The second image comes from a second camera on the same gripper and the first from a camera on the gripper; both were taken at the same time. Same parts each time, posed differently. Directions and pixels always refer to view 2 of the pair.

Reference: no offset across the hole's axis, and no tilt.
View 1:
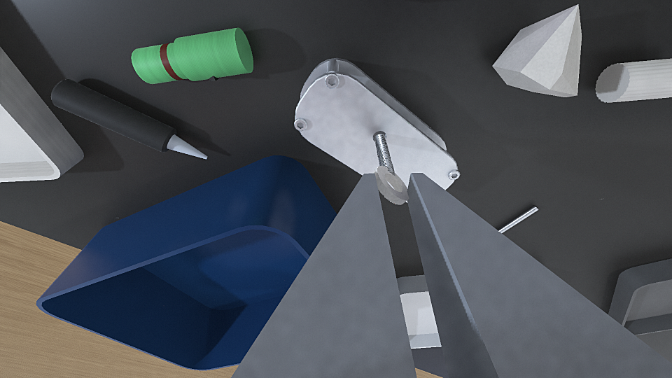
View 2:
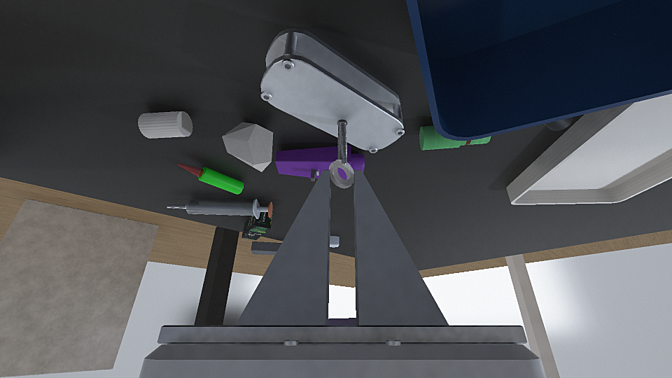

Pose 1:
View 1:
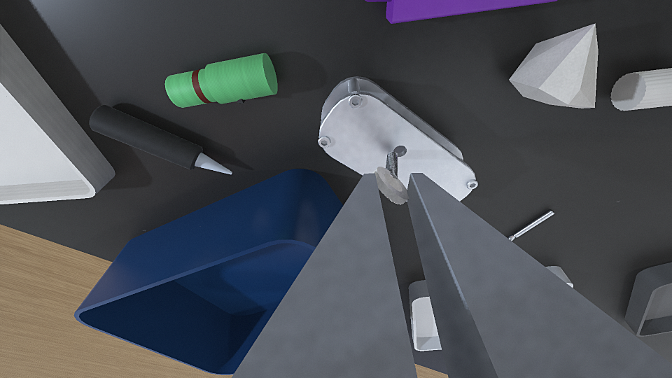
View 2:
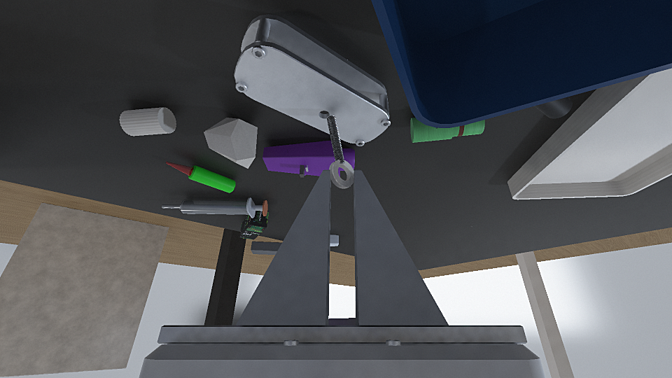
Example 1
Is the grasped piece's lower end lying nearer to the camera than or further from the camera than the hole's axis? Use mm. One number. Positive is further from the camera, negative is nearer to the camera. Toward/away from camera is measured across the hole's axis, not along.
-1.3
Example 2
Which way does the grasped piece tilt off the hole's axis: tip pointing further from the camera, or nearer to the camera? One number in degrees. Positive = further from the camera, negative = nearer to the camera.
-14
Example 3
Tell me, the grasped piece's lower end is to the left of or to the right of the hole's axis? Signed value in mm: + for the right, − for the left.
3.7
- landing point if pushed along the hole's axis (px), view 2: (331, 113)
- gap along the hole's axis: 2.7 mm

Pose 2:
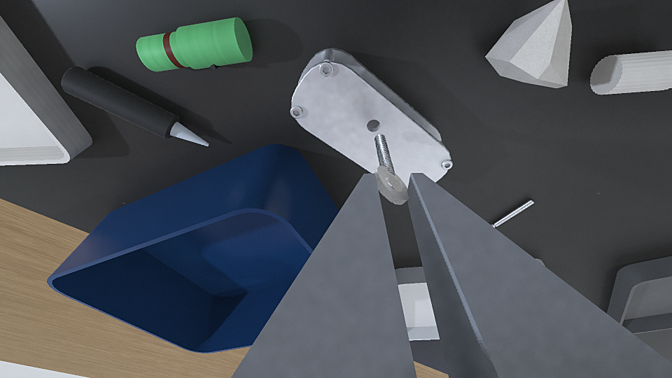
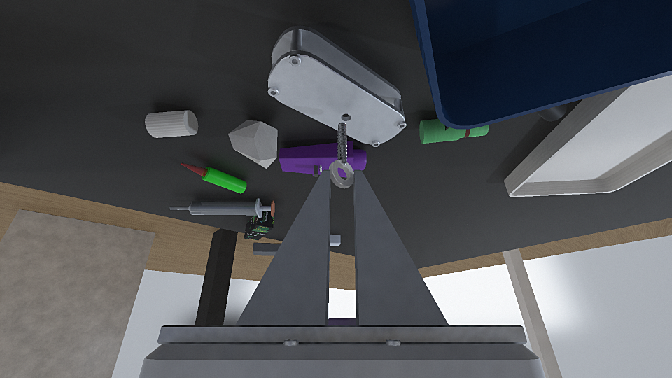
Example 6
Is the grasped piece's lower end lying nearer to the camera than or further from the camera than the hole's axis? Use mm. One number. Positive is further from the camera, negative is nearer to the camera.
-2.3
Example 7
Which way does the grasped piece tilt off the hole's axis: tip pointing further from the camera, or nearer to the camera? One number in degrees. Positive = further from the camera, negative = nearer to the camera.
-1
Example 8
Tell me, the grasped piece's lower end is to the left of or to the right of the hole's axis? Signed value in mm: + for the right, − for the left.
-2.4
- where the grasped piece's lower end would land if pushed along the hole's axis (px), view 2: (341, 114)
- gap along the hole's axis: 7.5 mm

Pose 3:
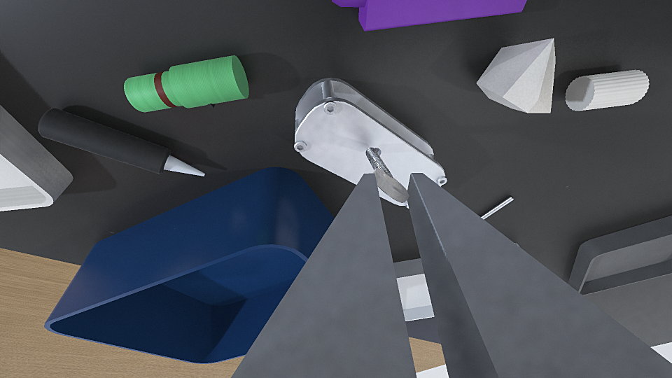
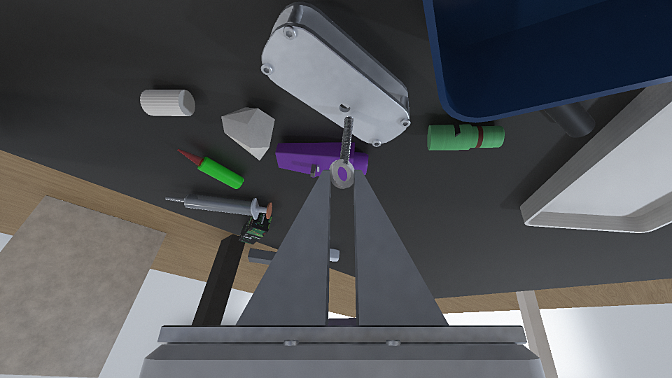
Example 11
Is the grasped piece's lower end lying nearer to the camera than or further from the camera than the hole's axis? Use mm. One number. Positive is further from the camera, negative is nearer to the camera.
3.4
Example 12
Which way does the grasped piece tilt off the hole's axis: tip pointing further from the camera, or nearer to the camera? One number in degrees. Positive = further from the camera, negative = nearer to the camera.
-17
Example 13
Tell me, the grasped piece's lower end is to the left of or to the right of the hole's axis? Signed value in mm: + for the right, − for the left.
3.1
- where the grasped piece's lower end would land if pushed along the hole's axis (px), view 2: (349, 113)
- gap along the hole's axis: 3.8 mm
